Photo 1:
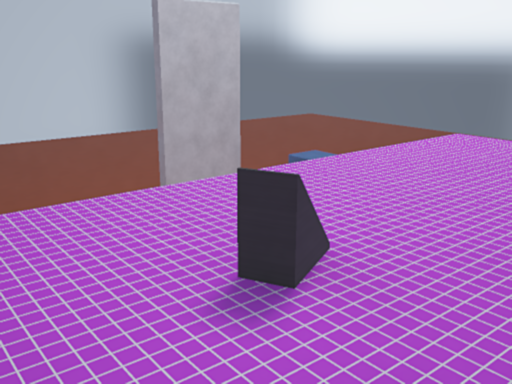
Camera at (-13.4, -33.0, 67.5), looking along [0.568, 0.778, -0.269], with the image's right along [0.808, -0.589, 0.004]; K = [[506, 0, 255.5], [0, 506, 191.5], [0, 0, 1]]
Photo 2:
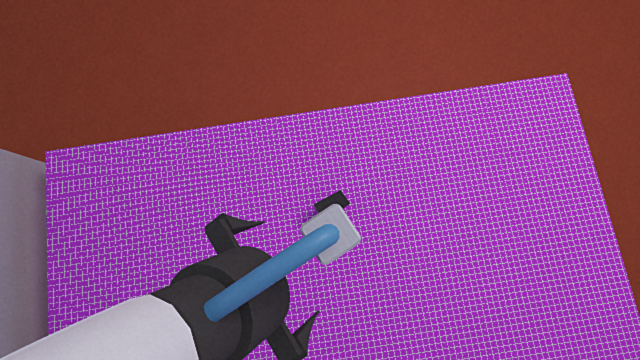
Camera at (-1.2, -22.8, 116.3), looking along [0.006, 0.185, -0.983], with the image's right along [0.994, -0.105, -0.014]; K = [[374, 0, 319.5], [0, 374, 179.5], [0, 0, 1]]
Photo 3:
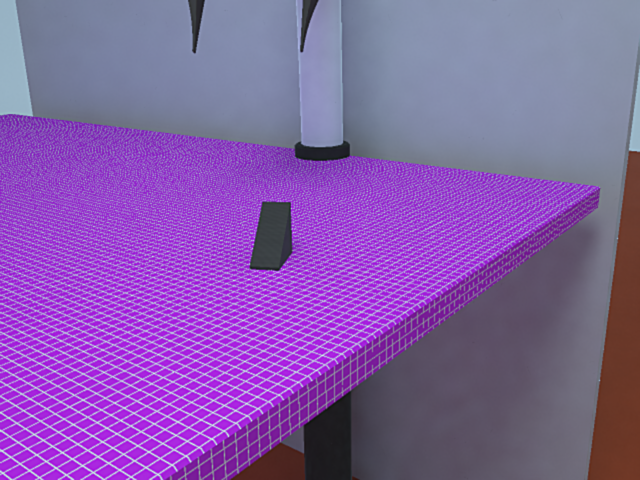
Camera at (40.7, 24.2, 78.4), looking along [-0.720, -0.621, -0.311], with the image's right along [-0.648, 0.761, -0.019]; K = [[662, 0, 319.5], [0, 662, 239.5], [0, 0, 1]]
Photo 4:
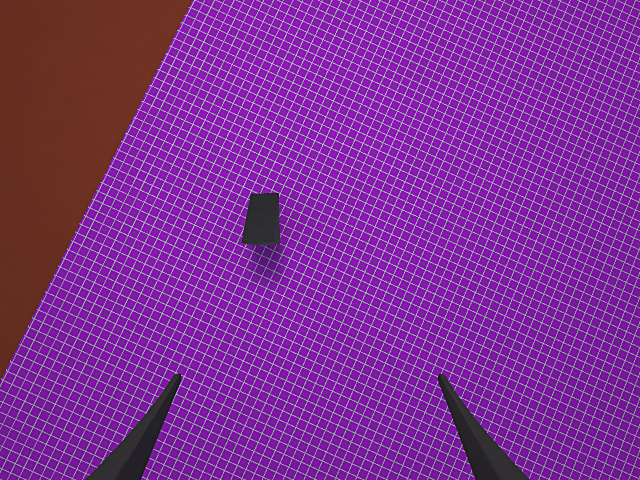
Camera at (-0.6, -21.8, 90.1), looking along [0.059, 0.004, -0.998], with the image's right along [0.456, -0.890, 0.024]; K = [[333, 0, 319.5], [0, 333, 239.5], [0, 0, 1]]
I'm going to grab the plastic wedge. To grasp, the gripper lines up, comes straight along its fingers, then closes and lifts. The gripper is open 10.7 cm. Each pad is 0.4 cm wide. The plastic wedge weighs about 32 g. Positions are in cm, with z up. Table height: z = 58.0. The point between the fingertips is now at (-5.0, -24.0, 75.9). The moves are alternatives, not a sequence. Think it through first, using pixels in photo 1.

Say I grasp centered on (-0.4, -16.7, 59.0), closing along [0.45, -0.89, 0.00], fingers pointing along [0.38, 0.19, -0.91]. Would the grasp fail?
Open fingertips: (178, 231) and (401, 274)
Their height above the table: 1.0 cm
Way in: clear.
The fingers overlap it by 3.6 cm from their tips.
Width at the pads: 2.6 cm
Once gripped, the pads press on it head-on.
Weight: about 32 g
Center of mass: (281, 232)
The pads can hold that.
Answer: No.

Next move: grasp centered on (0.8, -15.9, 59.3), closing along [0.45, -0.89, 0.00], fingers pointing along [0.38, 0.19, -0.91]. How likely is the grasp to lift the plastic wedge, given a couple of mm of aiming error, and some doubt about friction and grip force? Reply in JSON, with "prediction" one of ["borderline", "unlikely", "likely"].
Open fingertips: (191, 216) and (403, 253)
Their height above the table: 1.3 cm
Way in: clear.
The fingers overlap it by 2.9 cm from their tips.
Width at the pads: 2.6 cm
Once gripped, the pads press on it head-on.
Weight: about 32 g
Center of mass: (281, 232)
The pads can hold that.
Answer: {"prediction": "likely"}

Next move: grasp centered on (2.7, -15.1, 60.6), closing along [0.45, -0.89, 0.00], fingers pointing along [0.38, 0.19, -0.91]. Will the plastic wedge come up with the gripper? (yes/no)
Open fingertips: (213, 183) and (417, 212)
Their height above the table: 2.6 cm
Way in: clear.
Between the pads: nothing. They close 1.4 cm to the side of it.
Answer: no
